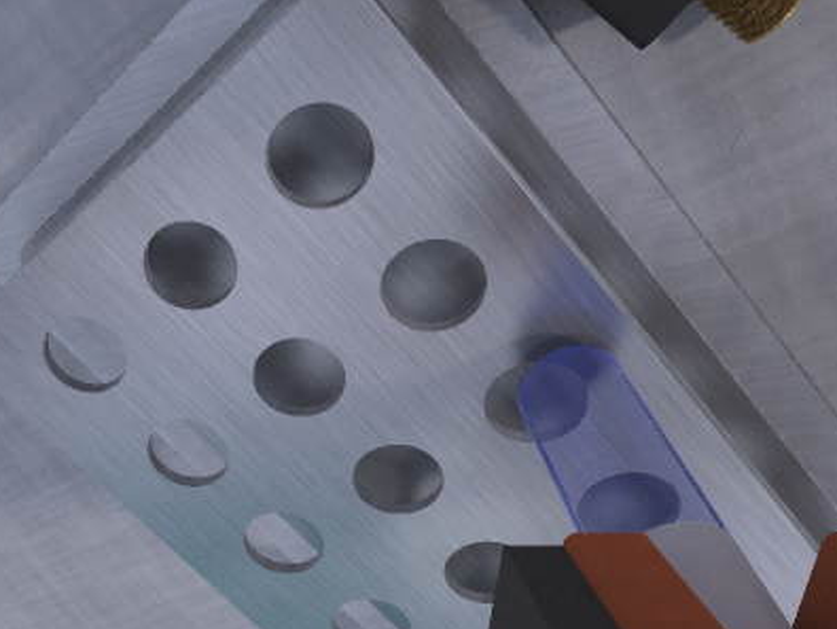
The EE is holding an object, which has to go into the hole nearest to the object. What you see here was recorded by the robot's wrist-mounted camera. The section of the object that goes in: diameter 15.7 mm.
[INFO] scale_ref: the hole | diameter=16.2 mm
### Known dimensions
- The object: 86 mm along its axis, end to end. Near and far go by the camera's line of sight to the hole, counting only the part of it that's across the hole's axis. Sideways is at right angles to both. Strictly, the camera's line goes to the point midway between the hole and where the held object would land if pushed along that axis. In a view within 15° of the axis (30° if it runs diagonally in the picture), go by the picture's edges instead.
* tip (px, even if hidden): [566, 384]
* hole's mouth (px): [535, 403]
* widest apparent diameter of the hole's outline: 106 px
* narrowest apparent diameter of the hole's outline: 80 px
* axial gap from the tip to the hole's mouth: 5 mm
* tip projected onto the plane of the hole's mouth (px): [564, 367]

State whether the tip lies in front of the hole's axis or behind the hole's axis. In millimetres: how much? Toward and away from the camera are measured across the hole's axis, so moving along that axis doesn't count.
in front, 6 mm

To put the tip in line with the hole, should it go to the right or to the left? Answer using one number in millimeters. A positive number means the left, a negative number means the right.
5
